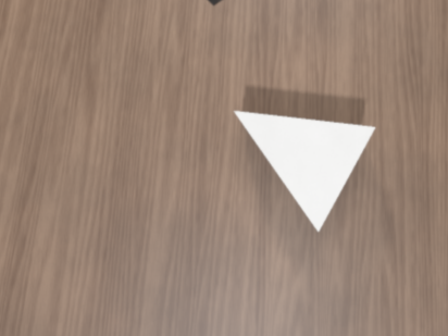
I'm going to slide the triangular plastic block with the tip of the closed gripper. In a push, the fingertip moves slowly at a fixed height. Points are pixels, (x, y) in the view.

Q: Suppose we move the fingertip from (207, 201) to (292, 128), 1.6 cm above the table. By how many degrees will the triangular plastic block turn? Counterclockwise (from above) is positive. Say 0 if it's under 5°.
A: -37
